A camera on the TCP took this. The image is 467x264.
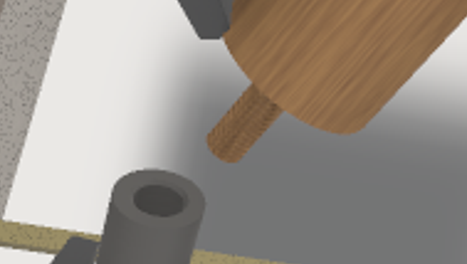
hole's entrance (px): (159, 197)
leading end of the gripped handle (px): (222, 148)
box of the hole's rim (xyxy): [134, 181, 184, 214]
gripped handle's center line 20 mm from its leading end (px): (285, 76)
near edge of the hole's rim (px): (154, 213)
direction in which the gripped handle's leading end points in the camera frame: [-0.63, 0.71, 0.32]
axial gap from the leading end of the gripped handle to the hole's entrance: 12.4 mm
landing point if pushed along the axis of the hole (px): (208, 200)
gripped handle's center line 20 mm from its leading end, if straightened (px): (248, 57)
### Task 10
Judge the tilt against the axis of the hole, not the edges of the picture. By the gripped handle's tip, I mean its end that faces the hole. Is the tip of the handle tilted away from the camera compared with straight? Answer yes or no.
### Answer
yes
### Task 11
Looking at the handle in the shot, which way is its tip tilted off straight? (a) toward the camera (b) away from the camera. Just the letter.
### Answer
b
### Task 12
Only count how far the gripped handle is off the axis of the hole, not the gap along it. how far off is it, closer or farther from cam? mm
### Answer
farther, 2.3 mm
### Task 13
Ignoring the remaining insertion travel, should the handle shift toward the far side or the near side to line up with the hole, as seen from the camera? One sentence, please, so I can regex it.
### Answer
It should shift toward the near side.
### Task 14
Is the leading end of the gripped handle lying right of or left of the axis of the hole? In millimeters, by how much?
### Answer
9.1 mm right
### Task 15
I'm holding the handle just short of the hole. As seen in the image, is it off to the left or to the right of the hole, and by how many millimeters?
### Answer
To the right, 9.1 mm
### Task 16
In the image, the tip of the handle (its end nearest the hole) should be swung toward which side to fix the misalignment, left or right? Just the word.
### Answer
right
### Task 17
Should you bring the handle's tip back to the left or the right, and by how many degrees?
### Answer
The right, 22°
